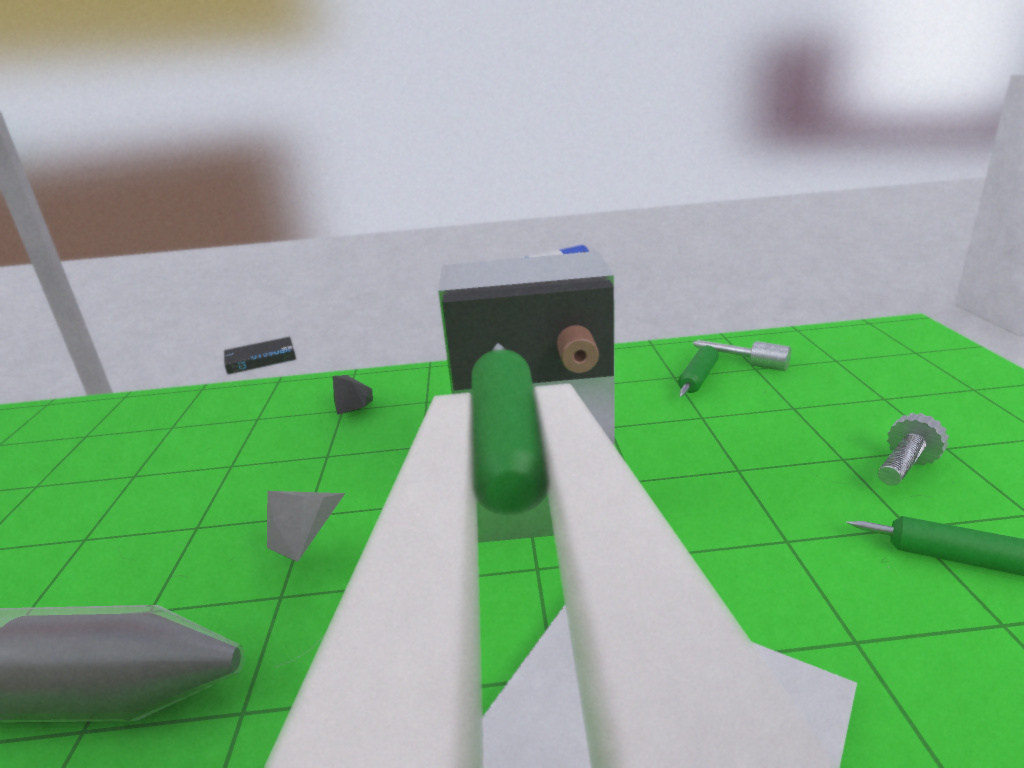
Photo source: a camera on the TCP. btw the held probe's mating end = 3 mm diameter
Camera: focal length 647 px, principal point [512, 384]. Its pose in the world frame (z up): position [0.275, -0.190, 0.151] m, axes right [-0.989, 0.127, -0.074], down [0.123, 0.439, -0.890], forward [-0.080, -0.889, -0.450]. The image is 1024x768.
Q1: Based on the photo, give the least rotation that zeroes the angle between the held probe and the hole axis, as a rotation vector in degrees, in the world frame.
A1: [0, 0, 0]
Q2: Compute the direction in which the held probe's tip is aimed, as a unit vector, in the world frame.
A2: [-0.07, -1.00, 0.00]
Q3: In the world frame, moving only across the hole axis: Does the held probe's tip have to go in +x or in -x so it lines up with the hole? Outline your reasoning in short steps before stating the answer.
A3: Move right ≈ 18.2 mm, along [-0.98, 0.07, 0.17]
Move away from the camera ≈ 25.7 mm, along [-0.17, 0.01, -0.99]
x: 18.2 × -0.98 + 25.7 × -0.17 = -22.2 mm
Final answer: -x
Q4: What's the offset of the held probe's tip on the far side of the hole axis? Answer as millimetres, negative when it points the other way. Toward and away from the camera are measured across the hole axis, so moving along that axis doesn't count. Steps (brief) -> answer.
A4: Tip at [498, 344], hole at [580, 356]
Gap along the axis ≈ 38.1 mm
Pushed straight in, it lands at [492, 287]
Its miss has a component of 89.0 px toward the camera
Scale that way ≈ 3.46 px/mm
Offset = 89.0 / 3.46 = 25.7 mm
Final answer: -25.7
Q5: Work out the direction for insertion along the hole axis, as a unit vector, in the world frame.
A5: [-0.07, -1.00, 0.00]
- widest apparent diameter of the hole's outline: 13 px
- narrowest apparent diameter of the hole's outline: 11 px
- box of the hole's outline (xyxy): [574, 350, 586, 362]
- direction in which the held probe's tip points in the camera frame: [-0.06, -0.45, 0.89]
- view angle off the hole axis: 26 degrees
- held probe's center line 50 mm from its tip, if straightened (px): [511, 485]
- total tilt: 0 degrees
